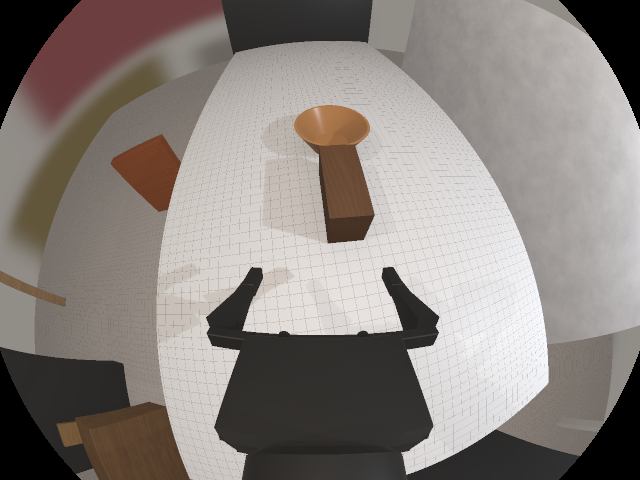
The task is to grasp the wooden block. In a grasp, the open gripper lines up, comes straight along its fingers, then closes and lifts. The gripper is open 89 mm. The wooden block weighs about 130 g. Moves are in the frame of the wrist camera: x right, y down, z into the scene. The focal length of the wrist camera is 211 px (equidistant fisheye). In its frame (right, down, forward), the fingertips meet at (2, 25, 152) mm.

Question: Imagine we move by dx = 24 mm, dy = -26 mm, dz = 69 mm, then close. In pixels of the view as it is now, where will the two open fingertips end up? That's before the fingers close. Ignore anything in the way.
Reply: (301, 238) and (384, 238)

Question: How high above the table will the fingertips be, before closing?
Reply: 14 mm

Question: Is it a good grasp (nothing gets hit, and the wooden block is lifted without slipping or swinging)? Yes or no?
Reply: No

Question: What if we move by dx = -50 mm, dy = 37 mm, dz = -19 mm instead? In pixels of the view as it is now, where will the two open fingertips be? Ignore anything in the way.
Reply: (197, 321) and (313, 331)

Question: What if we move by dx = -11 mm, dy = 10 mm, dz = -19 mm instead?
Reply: (240, 291) and (372, 292)

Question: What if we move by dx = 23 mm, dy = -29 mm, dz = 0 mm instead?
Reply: (293, 234) and (410, 234)

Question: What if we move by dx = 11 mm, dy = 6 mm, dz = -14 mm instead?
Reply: (273, 285) and (402, 283)

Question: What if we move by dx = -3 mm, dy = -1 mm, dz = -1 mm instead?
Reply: (258, 271) and (378, 271)

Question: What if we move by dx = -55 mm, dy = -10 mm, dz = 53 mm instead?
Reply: (226, 253) and (310, 254)

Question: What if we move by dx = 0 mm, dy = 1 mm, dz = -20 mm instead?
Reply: (254, 279) and (390, 279)

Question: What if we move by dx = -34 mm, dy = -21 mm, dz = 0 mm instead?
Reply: (221, 244) and (336, 244)
